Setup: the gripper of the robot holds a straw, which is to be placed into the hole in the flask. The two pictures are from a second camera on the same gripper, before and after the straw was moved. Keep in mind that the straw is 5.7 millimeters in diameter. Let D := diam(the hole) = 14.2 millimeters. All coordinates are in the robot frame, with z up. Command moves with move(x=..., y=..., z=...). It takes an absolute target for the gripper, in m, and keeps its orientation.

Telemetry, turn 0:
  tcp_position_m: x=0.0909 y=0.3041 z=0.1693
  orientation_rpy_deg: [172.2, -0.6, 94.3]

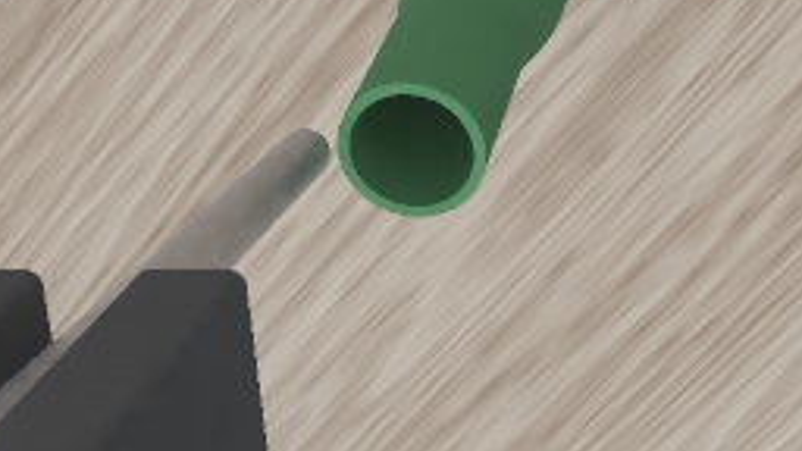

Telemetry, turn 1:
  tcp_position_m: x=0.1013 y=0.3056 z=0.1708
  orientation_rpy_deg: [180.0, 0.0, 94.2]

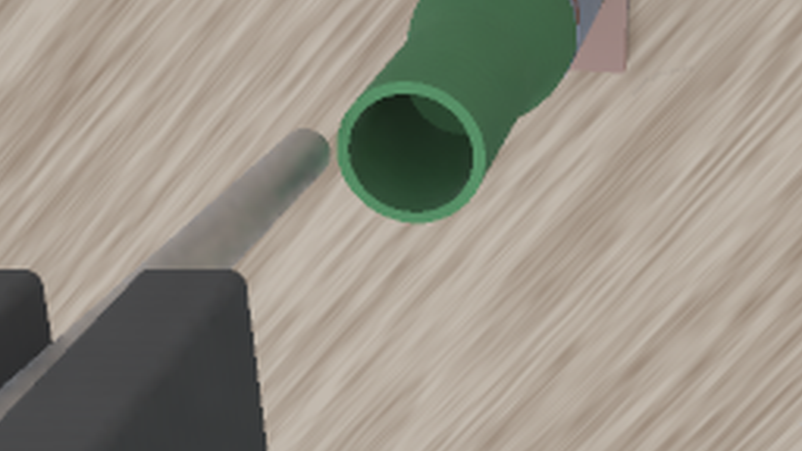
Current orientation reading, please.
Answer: [180.0, 0.0, 94.2]
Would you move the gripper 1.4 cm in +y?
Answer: move(x=0.1013, y=0.3196, z=0.1708)
